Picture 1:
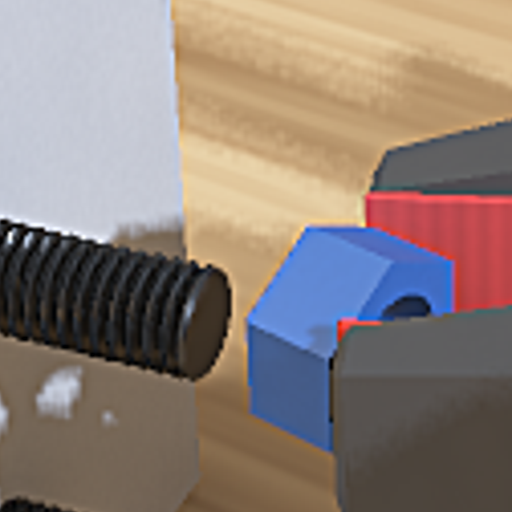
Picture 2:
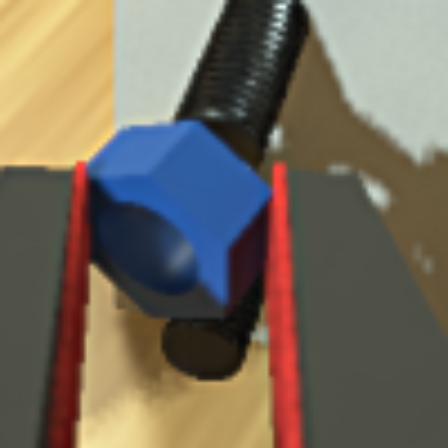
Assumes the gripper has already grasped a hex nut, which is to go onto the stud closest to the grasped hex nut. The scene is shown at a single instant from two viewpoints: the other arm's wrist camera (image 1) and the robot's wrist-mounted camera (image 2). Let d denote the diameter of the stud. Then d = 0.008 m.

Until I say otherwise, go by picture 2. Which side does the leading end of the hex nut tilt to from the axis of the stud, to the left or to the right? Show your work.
Leading end at (197, 192)
10 mm back along its center line: (123, 277)
If it were straight, that would be at (159, 288)
The difference has a component of 37.0 px to the left
At about 14.33 px/mm, that's 37.0 / 14.33 = 2.6 mm
Its back end leans asin(2.6 / 10) = 15° that way, so its leading end points to the right
Answer: Right
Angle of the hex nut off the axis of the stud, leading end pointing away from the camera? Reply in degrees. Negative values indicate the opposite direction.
-5
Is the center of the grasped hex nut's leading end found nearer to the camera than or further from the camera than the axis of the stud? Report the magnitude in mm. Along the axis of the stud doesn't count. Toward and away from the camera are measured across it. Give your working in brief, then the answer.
Picture 2: leading end at (197, 192), stud at (213, 151)
Picture 1: leading end at (308, 317), stud at (209, 325)
Let g be the gap along the axis, d the offset away from picture 2's camera, and s the offset to the right in picture 2
s ≈ 0.1 mm
In picture 2 it looks 3.3 mm out along the axis: 0.69 g + 0.72 d = 3.3
In picture 1 it looks -1.9 mm across the axis (down is positive): 0.9 d - 0.43 s = -1.9
Solving: g = 6.9 mm, d = -2.1 mm
Answer: Nearer, 2.1 mm
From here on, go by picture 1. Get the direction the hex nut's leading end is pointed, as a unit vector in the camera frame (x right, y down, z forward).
[-0.74, -0.35, 0.57]
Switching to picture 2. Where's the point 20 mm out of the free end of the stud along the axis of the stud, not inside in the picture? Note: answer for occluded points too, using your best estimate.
(138, 337)
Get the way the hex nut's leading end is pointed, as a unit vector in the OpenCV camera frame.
[0.52, -0.59, 0.62]
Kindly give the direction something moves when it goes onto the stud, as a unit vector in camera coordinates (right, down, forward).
[0.28, -0.66, 0.70]
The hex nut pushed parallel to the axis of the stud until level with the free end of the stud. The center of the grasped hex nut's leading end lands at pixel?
(221, 133)
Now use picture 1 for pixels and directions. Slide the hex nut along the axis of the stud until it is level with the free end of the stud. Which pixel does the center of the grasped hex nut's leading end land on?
(211, 295)
